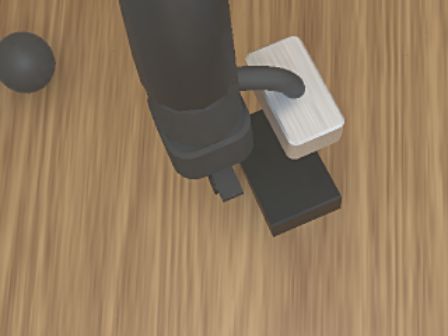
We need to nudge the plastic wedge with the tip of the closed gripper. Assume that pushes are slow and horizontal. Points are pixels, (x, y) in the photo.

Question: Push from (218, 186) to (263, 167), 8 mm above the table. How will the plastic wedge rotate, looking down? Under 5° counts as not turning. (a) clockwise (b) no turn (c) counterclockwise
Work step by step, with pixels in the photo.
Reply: In the photo, it goes mostly right.
The center of mass is at (287, 177).
The push's line passes above the center of mass.
Pushing right, above the center of mass, turns it clockwise.
Answer: a
